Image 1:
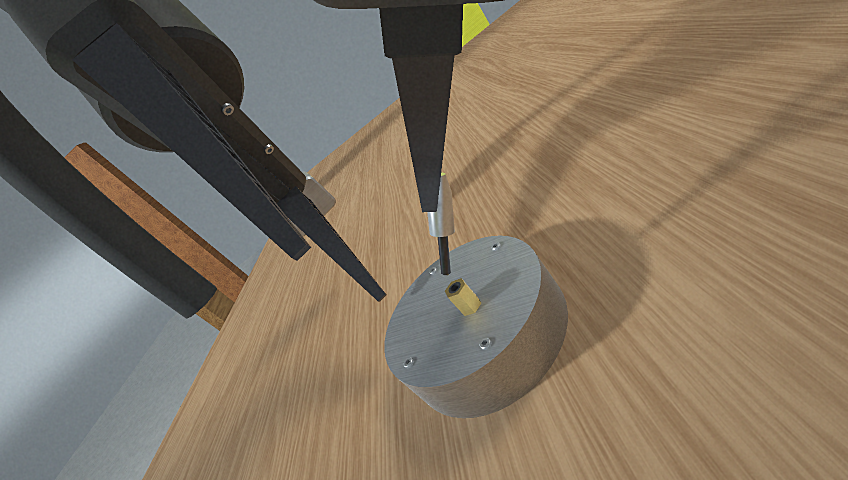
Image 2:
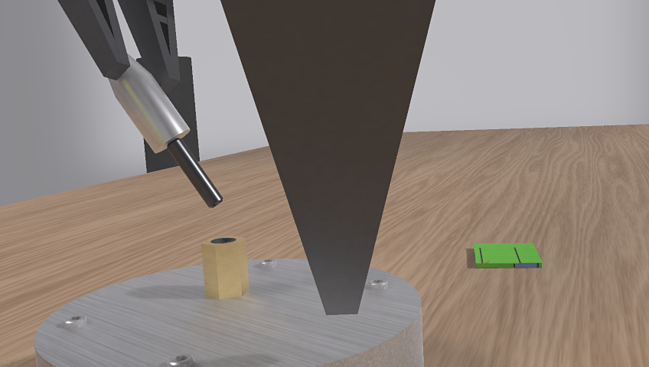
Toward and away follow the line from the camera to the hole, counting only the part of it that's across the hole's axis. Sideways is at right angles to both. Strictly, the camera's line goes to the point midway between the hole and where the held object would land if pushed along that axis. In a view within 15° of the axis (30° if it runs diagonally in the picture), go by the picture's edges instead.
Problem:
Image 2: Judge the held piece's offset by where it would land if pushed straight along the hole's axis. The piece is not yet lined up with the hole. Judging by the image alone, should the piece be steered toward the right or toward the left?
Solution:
Toward the right

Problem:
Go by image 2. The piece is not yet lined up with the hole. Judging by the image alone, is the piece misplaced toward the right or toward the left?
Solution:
Toward the left

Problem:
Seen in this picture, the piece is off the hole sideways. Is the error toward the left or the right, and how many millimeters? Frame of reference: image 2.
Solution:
Toward the left, 0.7 mm

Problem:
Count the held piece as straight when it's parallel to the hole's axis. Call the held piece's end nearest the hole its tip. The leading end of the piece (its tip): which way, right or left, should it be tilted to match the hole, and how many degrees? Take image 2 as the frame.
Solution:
Left, 30°

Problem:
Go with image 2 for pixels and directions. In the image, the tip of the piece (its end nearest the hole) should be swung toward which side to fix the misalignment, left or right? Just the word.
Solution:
left

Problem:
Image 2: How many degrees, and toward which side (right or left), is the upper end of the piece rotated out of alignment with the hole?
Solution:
30° to the left

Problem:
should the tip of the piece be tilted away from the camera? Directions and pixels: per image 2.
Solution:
yes

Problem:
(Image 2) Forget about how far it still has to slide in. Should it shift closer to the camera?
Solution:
Yes

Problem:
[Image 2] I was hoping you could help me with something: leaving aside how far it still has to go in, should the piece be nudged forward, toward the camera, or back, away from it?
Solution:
forward

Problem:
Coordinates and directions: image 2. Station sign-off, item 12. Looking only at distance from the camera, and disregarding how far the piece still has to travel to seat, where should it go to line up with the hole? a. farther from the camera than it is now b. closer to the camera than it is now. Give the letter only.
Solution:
b
